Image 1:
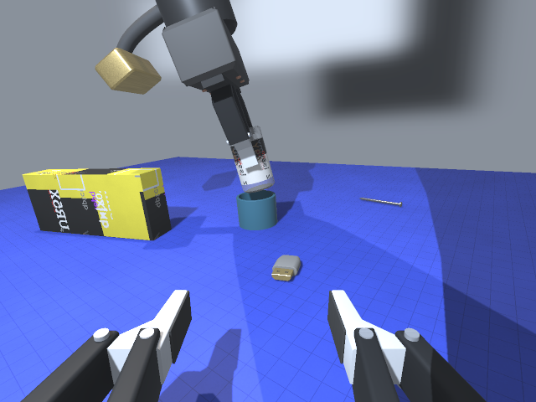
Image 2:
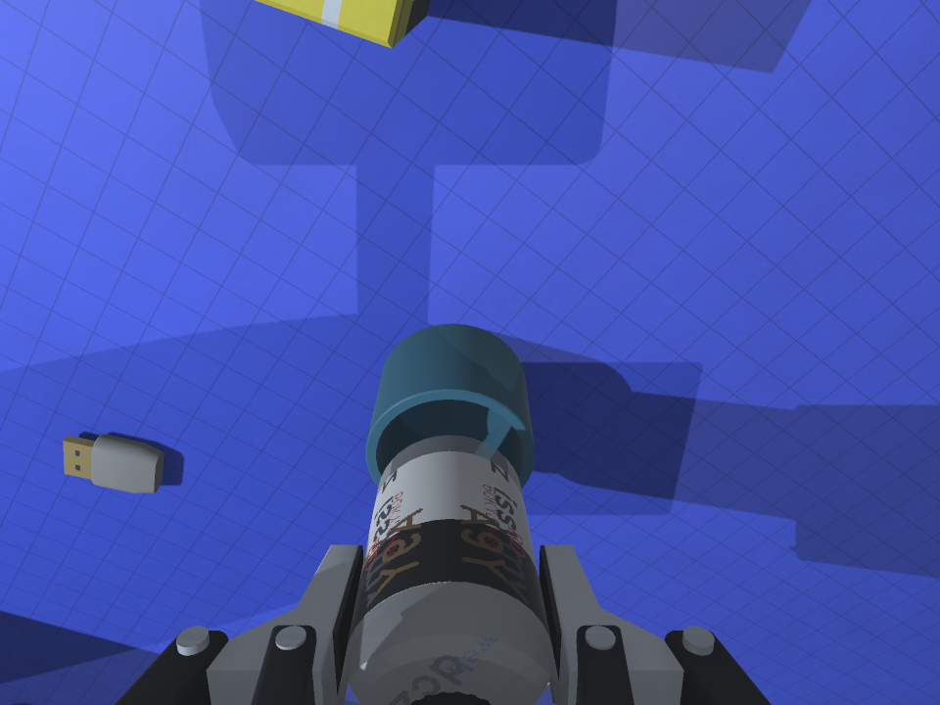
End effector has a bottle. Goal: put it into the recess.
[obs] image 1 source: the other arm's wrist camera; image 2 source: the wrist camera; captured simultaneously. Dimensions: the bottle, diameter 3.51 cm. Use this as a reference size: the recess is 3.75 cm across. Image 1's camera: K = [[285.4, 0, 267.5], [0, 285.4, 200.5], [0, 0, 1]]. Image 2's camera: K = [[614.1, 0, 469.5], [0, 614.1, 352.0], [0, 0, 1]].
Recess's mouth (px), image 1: (255, 195)
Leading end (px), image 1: (259, 188)
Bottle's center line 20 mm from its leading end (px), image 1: (254, 170)
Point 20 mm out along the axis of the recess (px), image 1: (254, 177)
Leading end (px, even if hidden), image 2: (449, 494)
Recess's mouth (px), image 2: (450, 459)
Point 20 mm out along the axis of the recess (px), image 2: (447, 519)
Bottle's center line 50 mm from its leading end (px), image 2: (449, 662)
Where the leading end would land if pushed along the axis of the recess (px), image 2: (450, 472)
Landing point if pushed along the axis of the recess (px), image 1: (260, 194)
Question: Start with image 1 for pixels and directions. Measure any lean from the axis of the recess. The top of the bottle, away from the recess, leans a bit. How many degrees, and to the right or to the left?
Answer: 10.6° to the left
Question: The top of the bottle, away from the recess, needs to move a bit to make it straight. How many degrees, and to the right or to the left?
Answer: 10.6° to the right
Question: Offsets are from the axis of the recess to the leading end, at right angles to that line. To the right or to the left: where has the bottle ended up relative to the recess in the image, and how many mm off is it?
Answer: To the right, 4.5 mm
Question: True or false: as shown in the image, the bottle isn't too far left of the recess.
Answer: True
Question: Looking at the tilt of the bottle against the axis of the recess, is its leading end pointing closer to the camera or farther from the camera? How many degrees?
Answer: Closer, 2.6 degrees
